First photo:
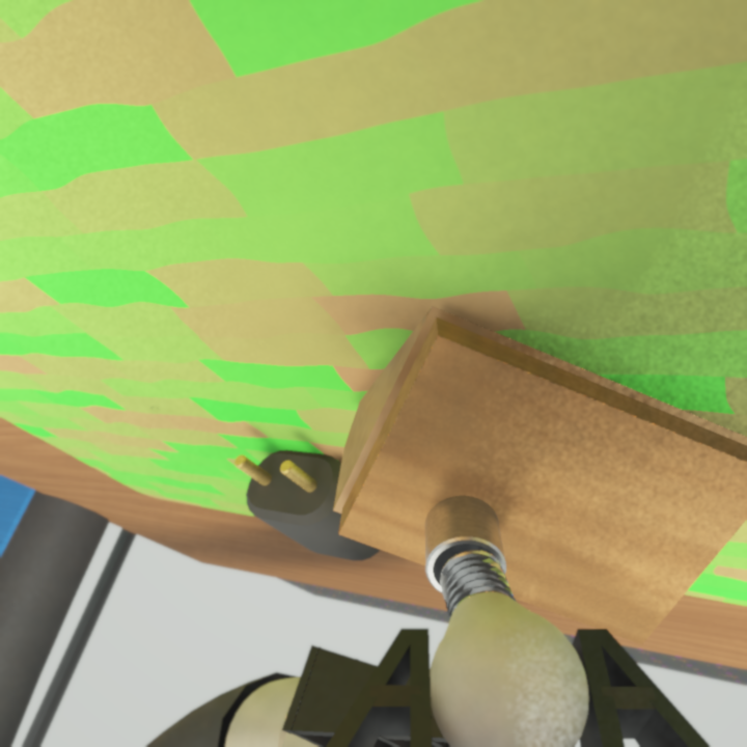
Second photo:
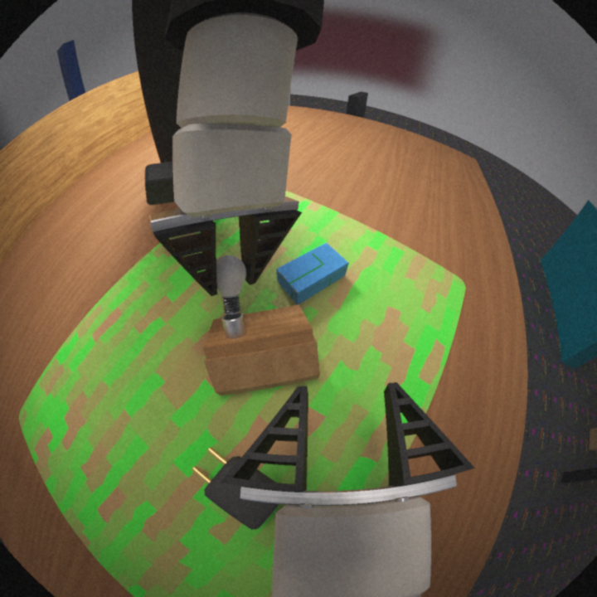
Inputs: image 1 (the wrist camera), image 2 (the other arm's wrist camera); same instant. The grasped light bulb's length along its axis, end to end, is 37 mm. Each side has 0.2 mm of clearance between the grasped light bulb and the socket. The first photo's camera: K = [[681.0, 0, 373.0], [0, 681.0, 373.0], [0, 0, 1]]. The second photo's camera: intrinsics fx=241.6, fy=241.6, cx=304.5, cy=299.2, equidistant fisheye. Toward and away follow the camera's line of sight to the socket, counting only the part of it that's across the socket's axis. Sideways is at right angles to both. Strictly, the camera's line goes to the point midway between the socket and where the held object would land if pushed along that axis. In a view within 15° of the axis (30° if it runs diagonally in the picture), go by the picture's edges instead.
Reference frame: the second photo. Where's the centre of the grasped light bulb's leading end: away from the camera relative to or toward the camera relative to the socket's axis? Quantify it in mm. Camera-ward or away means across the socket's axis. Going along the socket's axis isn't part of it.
1.0 mm away
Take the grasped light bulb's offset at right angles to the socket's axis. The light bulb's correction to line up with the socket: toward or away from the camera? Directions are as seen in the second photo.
Toward
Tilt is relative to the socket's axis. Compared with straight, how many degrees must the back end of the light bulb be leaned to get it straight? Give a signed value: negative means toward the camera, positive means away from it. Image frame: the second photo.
-6°
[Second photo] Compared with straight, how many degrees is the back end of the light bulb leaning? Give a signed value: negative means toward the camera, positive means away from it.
+6°
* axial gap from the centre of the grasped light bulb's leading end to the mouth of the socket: 2.1 mm
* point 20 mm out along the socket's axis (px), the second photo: (226, 287)
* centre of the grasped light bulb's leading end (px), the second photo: (232, 312)
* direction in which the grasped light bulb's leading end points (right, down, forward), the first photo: [-0.07, -0.37, 0.93]
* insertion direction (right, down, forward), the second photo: [0.11, 0.94, 0.32]
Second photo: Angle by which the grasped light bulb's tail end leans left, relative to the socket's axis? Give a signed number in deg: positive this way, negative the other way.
-6
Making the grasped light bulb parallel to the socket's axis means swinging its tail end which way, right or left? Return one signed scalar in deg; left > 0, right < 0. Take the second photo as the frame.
+6
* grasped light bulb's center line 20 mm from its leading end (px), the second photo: (229, 282)
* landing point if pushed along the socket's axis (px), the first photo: (470, 566)
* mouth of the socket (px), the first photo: (466, 570)
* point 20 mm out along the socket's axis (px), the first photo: (474, 656)
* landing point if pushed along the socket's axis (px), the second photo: (232, 315)
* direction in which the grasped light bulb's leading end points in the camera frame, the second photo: [0.04, 0.98, 0.20]
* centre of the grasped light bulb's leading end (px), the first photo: (471, 574)
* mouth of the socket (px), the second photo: (232, 316)
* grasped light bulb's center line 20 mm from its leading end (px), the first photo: (497, 657)
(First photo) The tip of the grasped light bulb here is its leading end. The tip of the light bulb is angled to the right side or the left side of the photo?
It is angled to the left side.
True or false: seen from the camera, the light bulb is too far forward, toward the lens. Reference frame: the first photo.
True
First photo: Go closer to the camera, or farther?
Farther.
